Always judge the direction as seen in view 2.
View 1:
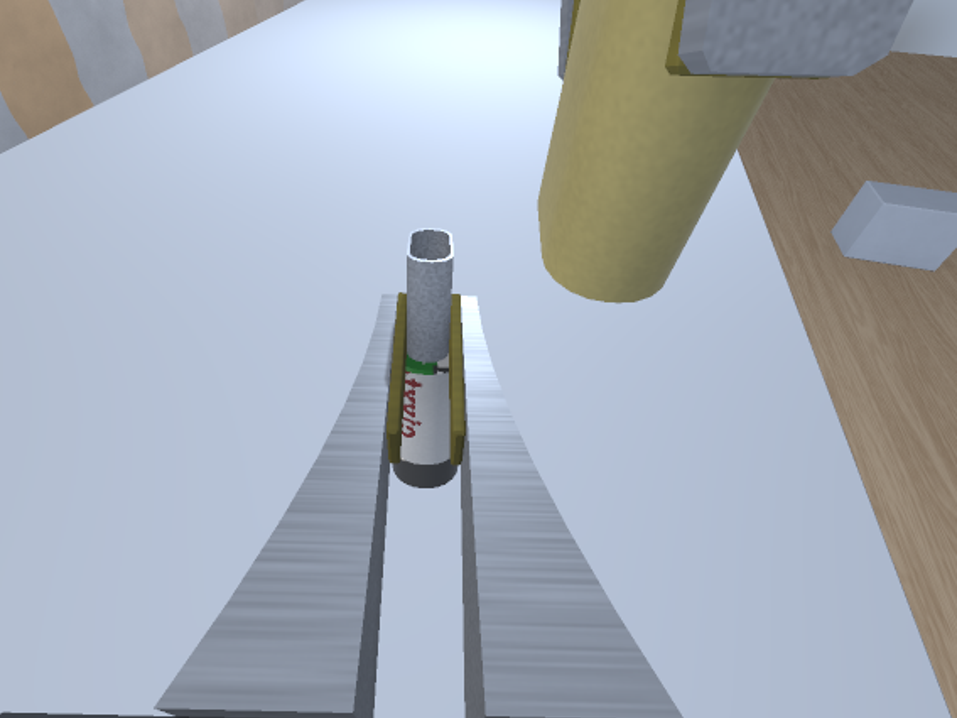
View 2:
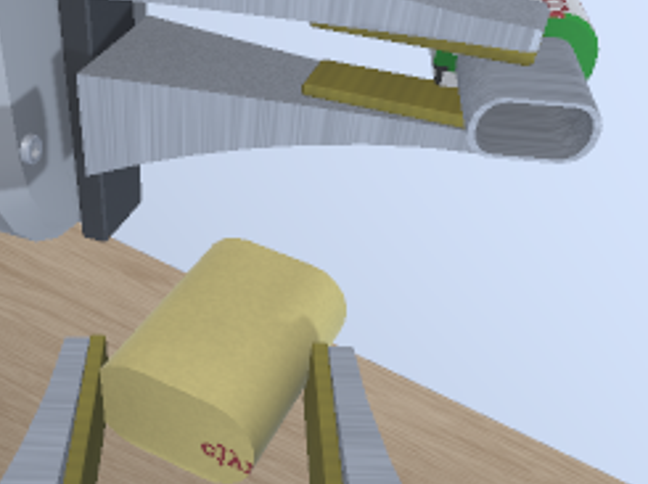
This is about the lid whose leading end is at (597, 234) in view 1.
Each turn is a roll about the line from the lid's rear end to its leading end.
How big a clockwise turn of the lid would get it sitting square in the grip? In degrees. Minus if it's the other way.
-4
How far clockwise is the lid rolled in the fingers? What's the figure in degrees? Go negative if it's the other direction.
+4
